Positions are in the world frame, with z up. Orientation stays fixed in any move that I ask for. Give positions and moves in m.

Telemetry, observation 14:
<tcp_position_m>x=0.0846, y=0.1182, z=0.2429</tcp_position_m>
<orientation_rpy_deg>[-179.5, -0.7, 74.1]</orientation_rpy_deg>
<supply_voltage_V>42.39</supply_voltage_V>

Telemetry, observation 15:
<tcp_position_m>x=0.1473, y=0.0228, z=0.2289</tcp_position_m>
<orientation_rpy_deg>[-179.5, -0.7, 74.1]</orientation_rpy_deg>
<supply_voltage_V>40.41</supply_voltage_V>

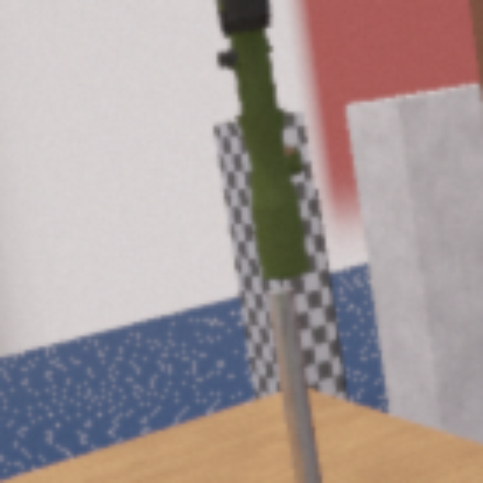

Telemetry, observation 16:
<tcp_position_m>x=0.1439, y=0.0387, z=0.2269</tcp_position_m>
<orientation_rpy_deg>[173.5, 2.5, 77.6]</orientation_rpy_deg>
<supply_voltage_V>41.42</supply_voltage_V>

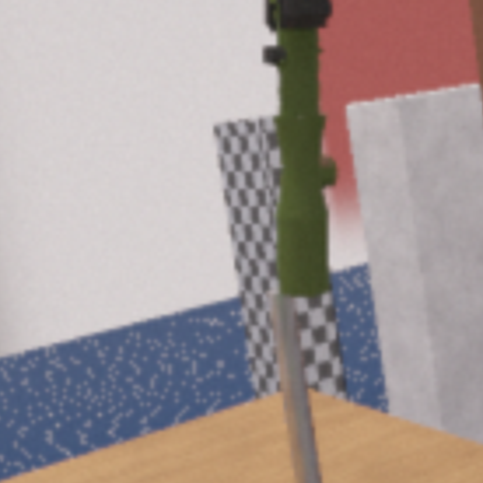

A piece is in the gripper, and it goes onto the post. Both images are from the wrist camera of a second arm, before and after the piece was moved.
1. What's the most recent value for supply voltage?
41.42 V

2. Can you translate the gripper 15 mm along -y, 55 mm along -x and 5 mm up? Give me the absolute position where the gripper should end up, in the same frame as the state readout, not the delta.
x=0.0889, y=0.0237, z=0.2319
